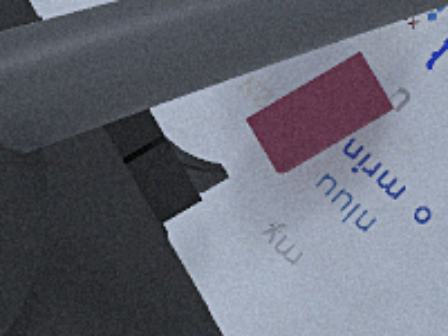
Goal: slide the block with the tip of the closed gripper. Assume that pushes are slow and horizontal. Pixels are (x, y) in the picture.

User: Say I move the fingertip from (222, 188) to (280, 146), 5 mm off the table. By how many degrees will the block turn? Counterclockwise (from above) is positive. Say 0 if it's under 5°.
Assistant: 0
